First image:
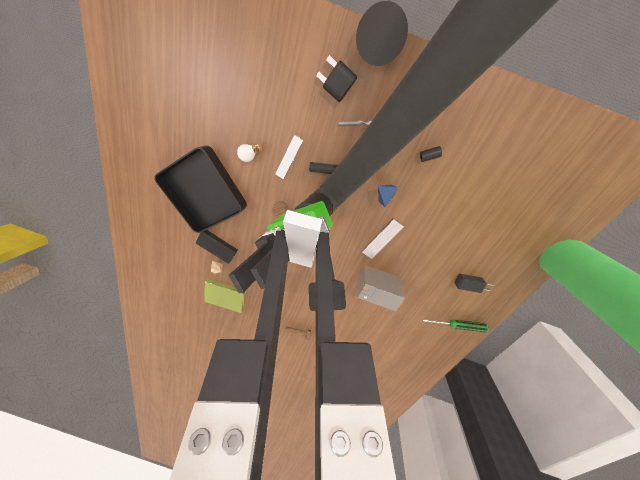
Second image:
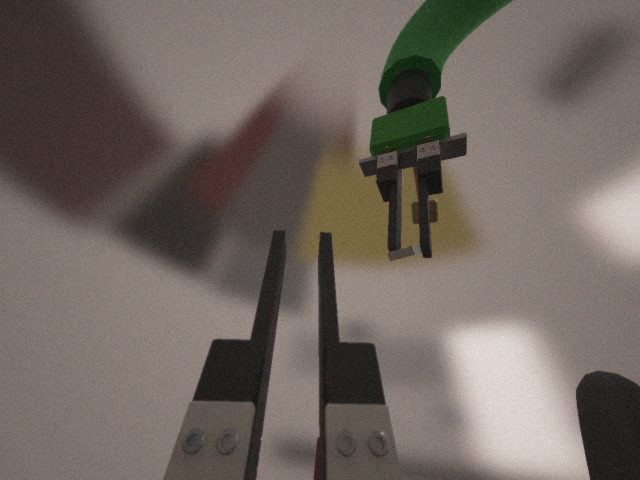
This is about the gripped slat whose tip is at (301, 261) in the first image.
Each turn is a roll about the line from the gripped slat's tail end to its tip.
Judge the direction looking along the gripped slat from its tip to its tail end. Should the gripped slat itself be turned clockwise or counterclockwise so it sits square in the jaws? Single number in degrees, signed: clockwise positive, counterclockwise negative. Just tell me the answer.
+13

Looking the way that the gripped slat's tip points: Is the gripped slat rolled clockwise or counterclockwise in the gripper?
clockwise

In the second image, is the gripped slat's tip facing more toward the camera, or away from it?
toward

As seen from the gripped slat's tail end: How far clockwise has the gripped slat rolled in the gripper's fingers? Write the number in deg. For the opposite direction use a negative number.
+13
